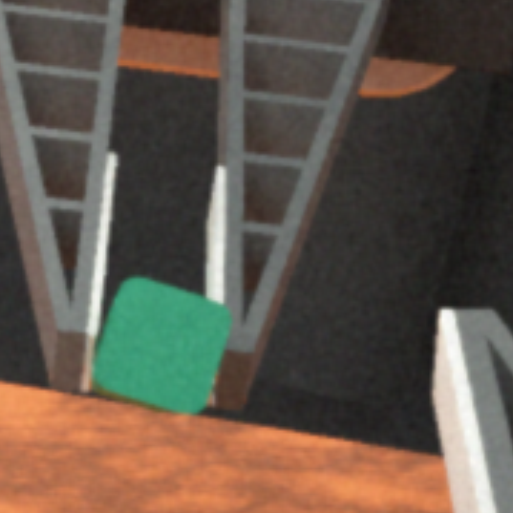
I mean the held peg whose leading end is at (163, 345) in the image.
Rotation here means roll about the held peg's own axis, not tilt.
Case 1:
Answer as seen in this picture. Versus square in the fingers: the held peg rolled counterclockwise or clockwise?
clockwise
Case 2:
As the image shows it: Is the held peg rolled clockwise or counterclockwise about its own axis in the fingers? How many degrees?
11° clockwise
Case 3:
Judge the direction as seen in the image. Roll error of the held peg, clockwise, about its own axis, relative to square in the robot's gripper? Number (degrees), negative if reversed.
+11
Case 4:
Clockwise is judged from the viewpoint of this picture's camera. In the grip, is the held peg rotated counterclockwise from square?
no
